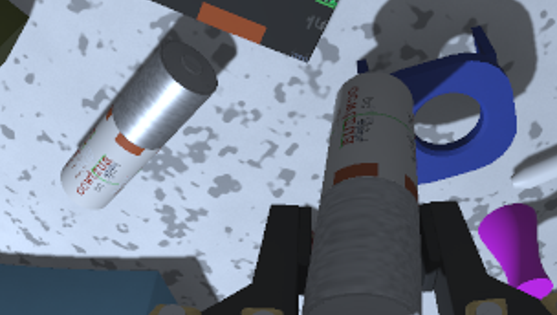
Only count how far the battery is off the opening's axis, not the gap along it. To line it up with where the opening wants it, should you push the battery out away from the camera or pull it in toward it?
Push out

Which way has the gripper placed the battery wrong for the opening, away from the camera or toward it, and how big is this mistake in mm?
Toward the camera, 16.3 mm.

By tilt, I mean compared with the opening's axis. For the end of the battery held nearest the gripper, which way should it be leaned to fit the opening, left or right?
right

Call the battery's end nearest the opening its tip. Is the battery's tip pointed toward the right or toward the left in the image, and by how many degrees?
Toward the right, 6°

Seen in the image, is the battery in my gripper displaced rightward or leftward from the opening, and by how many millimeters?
Leftward, 18.8 mm

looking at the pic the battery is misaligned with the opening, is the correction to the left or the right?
to the right

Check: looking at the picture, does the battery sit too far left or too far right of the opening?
Too far left
